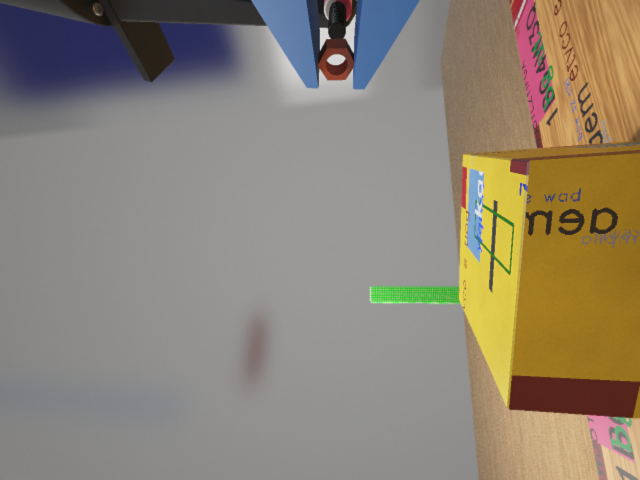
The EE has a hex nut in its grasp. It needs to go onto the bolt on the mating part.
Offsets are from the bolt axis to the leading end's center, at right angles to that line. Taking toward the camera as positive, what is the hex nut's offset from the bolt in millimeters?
1 mm

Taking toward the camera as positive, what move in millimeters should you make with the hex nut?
-1 mm

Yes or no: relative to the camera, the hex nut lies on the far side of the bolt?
No
